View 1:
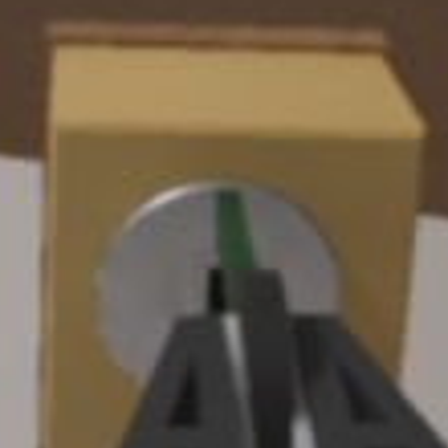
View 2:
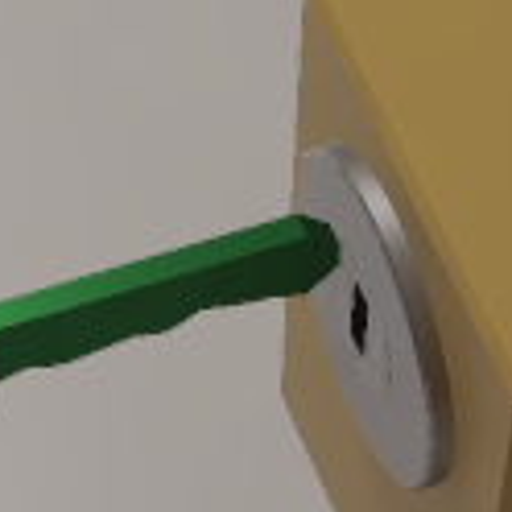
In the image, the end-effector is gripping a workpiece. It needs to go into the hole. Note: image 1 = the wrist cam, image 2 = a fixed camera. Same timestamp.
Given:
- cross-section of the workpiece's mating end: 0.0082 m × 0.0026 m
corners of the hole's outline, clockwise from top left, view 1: [207, 266], [233, 267], [229, 331], [204, 330]
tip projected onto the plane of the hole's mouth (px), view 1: [223, 203]
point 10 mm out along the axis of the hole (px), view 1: [225, 336]
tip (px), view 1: [225, 212]
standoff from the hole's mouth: 3 mm
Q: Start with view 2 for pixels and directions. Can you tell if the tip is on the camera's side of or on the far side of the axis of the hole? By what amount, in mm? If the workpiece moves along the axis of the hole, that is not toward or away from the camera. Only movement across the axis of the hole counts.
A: camera's side, 11 mm
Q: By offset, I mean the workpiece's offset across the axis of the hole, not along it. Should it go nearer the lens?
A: No
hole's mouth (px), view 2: [359, 320]
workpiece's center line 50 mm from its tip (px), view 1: [271, 429]
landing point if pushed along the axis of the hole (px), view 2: [367, 234]
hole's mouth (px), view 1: [218, 299]
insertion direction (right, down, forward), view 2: [0.95, -0.27, 0.18]
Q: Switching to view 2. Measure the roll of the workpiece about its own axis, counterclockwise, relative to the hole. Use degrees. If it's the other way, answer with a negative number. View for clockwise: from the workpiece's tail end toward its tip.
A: +2
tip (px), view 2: [334, 244]
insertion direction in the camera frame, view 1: [-0.04, -0.30, 0.95]
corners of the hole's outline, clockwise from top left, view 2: [355, 277], [369, 306], [364, 362], [350, 333]
